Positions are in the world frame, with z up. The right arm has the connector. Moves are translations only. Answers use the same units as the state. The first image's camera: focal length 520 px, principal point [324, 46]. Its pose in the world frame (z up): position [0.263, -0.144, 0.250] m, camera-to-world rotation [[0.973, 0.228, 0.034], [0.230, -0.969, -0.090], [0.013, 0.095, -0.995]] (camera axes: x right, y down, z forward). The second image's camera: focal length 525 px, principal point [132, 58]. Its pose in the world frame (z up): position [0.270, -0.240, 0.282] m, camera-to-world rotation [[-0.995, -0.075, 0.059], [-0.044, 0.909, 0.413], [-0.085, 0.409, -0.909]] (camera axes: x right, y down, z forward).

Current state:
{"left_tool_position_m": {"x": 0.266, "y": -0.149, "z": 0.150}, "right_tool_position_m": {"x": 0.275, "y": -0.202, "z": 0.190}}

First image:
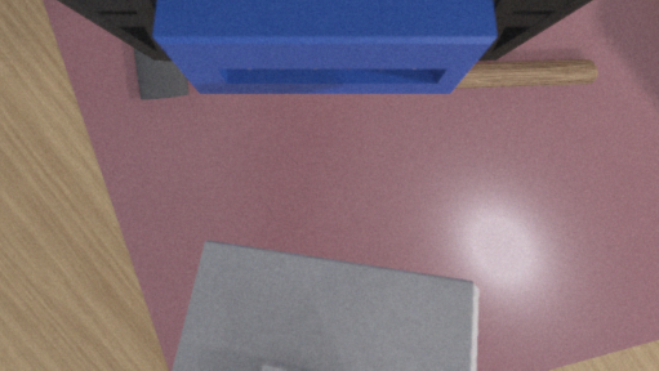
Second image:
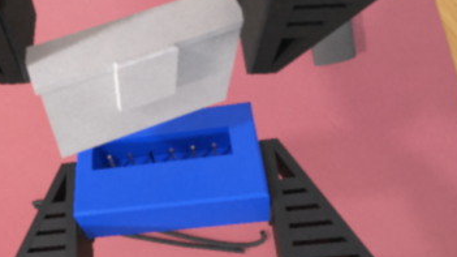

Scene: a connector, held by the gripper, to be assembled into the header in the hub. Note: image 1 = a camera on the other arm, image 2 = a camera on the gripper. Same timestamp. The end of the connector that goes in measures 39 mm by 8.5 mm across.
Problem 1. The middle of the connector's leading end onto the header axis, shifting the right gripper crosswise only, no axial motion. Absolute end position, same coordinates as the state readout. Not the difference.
{"x": 0.276, "y": -0.206, "z": 0.183}
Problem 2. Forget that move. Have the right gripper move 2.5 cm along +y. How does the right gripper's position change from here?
{"x": 0.000, "y": 0.025, "z": 0.000}
